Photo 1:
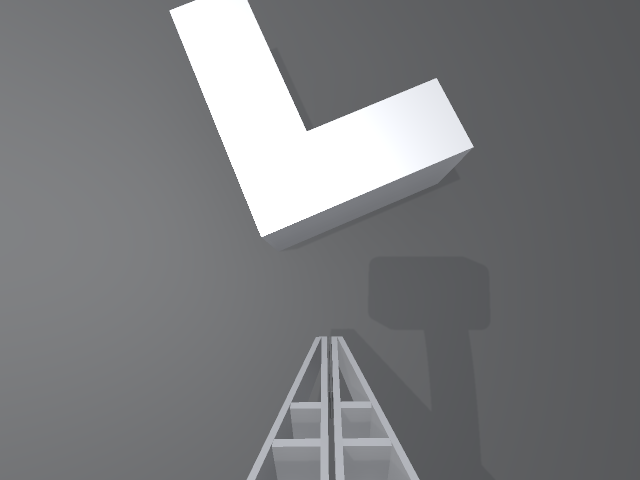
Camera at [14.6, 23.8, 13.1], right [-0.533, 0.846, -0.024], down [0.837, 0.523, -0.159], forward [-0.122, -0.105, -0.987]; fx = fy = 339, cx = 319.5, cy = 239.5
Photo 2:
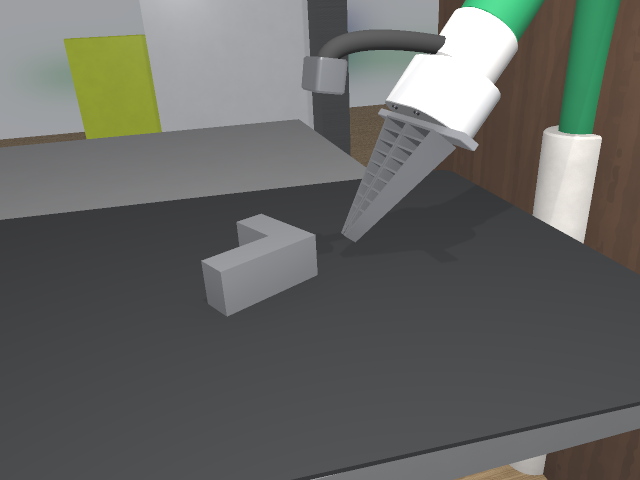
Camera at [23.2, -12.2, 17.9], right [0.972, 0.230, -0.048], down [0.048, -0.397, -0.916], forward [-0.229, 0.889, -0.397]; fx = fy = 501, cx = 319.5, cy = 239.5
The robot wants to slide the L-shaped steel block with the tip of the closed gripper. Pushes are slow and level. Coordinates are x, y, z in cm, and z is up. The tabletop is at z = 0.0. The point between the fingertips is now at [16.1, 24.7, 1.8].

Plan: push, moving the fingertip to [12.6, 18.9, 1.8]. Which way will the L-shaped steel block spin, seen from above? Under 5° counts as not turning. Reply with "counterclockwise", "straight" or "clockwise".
clockwise
